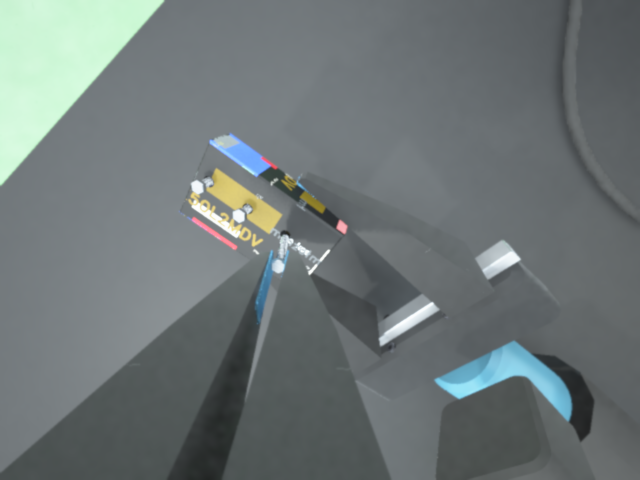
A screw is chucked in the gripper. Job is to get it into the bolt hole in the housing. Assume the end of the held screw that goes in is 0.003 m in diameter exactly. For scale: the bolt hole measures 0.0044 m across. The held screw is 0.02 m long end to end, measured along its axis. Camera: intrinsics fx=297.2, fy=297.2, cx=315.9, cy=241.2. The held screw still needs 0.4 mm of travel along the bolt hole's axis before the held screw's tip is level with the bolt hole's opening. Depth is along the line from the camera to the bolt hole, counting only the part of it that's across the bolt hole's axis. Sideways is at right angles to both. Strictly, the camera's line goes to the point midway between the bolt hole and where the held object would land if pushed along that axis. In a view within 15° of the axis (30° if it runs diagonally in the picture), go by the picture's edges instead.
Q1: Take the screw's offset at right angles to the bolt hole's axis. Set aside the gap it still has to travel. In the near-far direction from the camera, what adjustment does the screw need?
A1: Move it nearer the camera.
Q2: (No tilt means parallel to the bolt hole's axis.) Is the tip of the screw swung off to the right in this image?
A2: No.
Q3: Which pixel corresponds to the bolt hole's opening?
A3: (285, 235)
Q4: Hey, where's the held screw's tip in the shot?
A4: (285, 238)
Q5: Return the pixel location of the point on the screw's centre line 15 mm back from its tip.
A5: (280, 258)
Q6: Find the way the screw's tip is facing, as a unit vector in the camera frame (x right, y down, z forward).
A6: [0.02, -0.47, 0.88]
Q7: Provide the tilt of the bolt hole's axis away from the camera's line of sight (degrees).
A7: 33
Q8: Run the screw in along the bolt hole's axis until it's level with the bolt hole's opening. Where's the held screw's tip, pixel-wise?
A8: (285, 237)
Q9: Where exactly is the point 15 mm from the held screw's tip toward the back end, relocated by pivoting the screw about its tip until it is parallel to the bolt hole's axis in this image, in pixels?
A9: (271, 257)
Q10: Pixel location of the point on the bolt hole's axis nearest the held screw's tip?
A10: (284, 235)
